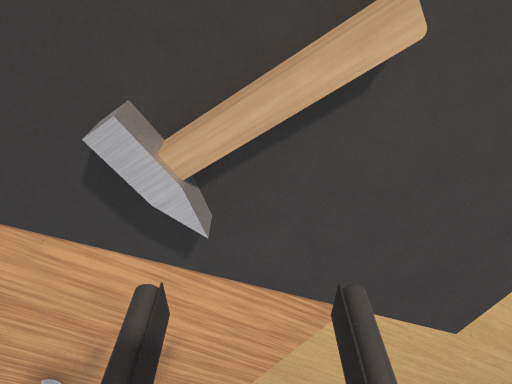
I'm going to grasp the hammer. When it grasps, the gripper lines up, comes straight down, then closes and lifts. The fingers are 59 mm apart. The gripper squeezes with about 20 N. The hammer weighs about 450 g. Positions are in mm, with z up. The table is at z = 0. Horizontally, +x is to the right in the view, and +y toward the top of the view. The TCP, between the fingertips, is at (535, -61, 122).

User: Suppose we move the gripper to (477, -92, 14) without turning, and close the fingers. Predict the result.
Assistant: It's held firmly, and lifts cleanly.

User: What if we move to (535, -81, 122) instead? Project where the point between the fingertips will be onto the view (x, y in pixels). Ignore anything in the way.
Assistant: (251, 330)

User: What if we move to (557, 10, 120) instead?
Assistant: (345, 95)
